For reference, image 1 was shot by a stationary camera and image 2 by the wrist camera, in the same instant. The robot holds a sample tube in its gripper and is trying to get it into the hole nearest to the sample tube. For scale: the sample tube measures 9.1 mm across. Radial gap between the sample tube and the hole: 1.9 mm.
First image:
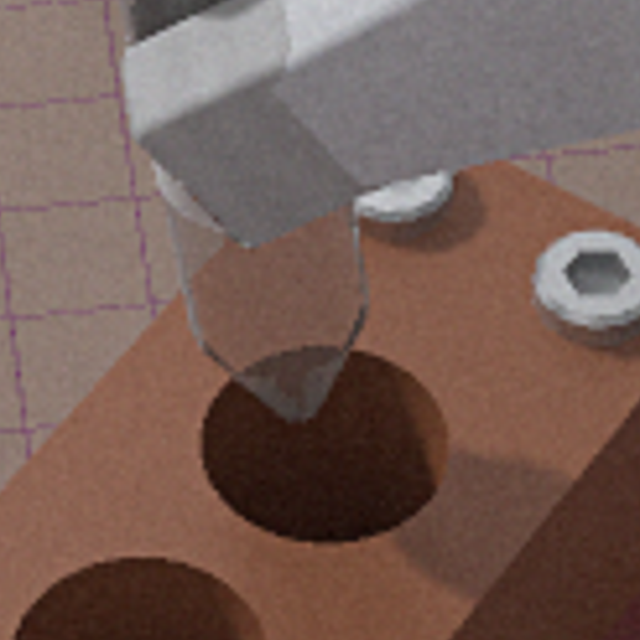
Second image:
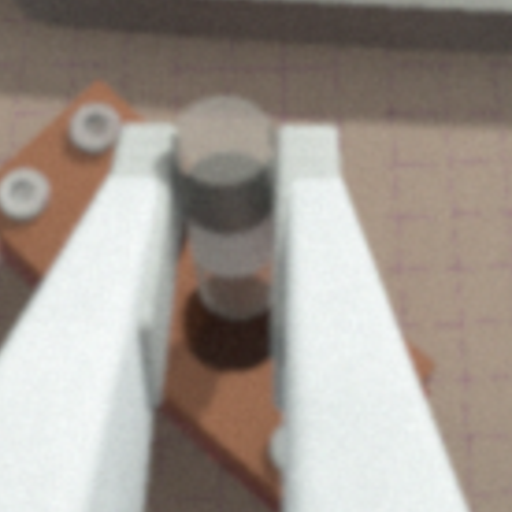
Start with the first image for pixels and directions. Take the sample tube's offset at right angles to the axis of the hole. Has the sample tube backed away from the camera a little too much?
Yes

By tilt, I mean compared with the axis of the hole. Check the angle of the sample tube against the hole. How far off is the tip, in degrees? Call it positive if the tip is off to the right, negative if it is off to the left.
+7°

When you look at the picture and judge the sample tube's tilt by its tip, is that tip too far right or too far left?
The tip is too far right.

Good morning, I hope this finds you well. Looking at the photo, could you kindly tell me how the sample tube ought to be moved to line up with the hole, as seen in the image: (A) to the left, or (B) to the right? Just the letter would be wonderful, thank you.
B

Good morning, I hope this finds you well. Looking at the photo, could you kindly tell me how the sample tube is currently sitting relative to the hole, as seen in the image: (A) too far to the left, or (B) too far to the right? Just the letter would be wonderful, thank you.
A
